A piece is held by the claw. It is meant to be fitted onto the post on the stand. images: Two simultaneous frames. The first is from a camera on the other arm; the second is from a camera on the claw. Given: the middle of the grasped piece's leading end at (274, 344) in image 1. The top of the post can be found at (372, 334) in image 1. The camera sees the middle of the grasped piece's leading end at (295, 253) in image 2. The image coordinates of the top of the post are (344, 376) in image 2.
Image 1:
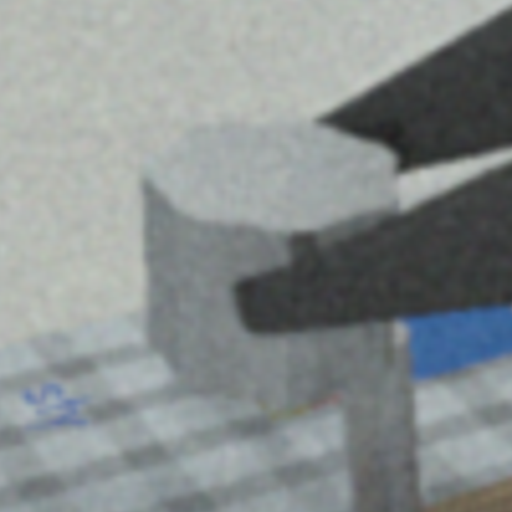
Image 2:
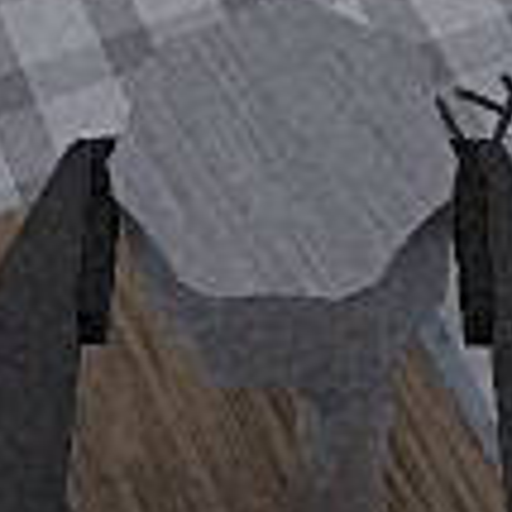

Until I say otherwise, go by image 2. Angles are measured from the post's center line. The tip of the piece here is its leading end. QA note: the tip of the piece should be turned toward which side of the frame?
Left

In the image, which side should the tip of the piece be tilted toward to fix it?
Left

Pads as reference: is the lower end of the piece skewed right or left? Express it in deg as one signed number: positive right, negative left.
3

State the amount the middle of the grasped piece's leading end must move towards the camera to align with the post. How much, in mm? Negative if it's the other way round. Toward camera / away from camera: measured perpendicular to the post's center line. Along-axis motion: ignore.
11.6

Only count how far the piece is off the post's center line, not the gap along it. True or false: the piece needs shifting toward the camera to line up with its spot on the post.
True

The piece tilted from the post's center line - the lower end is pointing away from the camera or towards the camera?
Away

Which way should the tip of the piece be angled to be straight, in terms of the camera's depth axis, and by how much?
Toward the camera, 6°

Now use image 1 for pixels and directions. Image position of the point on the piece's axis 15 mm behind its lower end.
(274, 231)

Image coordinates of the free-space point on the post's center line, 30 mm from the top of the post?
(352, 99)

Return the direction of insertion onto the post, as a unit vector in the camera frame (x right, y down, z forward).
[0.01, 0.84, 0.54]

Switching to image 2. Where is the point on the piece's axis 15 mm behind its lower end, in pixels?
(286, 183)

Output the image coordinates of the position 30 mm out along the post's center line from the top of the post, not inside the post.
(355, 204)

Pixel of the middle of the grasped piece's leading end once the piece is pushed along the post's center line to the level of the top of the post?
(295, 263)

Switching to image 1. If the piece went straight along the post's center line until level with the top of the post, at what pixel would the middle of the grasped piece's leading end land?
(275, 358)
